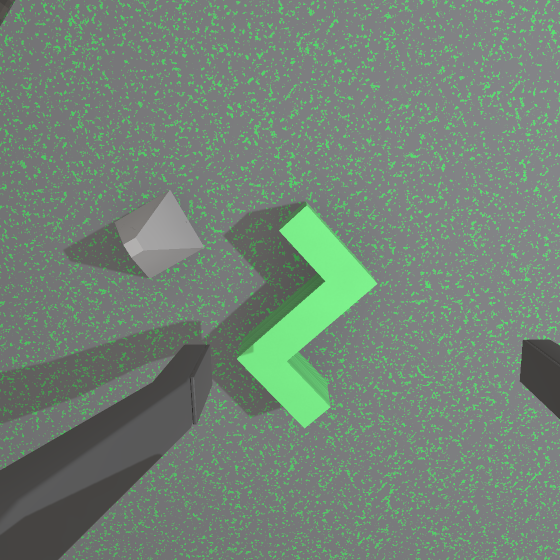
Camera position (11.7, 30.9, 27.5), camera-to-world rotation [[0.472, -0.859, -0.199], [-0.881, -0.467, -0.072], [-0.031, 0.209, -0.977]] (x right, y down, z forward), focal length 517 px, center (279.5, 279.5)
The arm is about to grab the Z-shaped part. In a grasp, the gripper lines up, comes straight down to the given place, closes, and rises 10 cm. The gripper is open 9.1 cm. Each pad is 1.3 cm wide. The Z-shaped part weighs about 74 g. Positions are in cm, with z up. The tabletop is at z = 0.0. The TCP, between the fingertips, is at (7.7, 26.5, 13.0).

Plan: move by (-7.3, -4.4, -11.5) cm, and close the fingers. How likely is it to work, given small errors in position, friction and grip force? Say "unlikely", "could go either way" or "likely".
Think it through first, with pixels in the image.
Open fingertips: (257, 433) and (423, 432)
Their height above the table: 1.5 cm
Way in: clear.
Between the pads: nothing. They close 0.6 cm to the side of it.
Answer: unlikely
